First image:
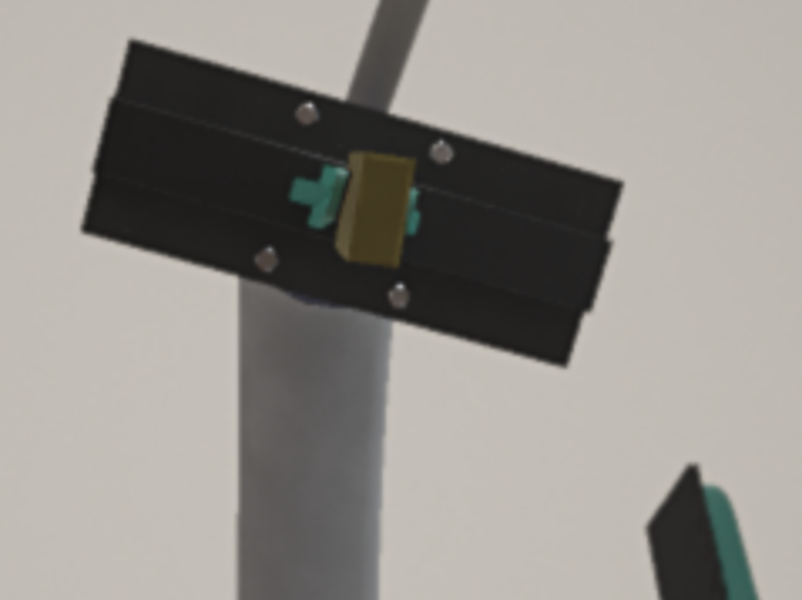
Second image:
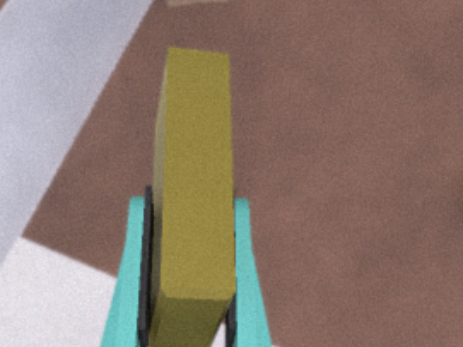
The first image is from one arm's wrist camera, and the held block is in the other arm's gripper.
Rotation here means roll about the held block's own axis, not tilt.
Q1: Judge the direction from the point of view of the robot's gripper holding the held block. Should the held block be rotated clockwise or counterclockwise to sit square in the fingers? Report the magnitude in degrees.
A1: Counterclockwise, 7 degrees
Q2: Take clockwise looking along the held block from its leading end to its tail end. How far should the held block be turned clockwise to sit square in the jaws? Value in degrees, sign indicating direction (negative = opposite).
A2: +7
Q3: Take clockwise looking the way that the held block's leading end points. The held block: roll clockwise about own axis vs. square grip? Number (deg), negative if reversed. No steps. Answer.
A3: +7
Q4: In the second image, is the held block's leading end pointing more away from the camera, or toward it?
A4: Away
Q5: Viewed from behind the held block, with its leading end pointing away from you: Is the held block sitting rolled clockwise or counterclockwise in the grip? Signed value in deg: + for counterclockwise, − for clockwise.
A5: -7
